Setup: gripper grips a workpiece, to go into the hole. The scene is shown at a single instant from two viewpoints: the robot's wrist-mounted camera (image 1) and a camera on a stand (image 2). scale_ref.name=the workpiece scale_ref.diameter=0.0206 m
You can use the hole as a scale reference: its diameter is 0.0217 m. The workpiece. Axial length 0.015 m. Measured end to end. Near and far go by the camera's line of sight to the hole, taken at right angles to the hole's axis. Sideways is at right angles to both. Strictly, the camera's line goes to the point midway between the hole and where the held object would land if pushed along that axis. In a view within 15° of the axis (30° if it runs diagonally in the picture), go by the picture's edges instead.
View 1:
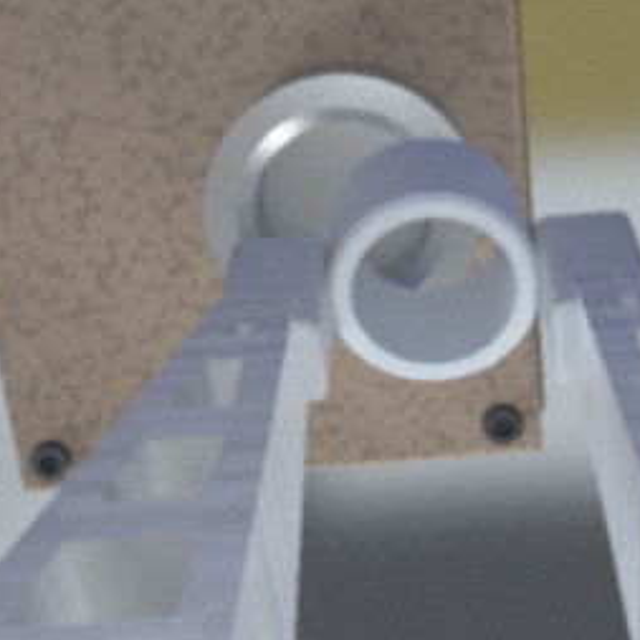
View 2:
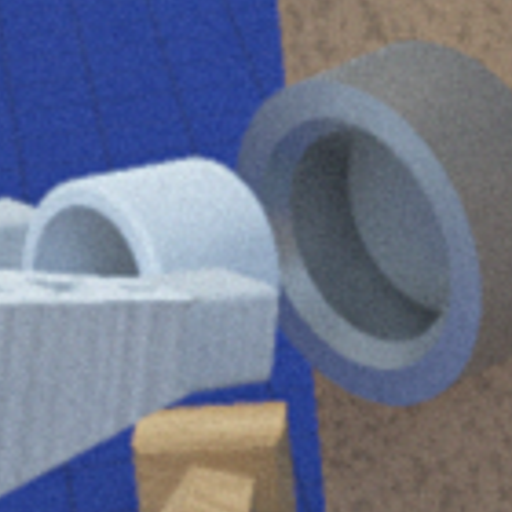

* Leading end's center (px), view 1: [427, 225]
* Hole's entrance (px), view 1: [343, 214]
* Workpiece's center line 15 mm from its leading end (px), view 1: [434, 292]
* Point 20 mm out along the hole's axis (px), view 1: [332, 265]
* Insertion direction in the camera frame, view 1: [0.02, -0.27, 0.96]
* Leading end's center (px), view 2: [206, 264]
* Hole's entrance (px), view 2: [353, 244]
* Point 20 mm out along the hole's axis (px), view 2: [204, 314]
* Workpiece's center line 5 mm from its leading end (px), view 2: [167, 272]
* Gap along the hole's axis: 10.5 mm
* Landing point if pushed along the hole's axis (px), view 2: [283, 229]
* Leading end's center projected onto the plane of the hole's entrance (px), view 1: [425, 201]
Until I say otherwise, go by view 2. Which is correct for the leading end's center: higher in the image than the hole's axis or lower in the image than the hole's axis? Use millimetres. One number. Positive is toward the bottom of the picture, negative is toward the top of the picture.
-4.2
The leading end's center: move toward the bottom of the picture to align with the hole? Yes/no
Yes
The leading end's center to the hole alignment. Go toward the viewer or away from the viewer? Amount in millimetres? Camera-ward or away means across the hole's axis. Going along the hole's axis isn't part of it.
Toward, 9.0 mm
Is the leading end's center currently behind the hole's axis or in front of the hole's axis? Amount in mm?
Behind, 9.0 mm
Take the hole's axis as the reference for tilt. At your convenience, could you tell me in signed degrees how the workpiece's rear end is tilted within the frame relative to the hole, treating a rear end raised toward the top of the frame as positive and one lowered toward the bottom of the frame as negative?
+9°
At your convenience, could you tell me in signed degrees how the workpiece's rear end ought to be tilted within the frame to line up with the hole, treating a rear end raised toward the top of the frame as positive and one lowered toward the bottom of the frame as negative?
-9°
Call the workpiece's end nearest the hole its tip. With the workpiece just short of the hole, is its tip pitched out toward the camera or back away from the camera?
Back away from the camera
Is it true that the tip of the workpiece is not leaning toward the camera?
Yes
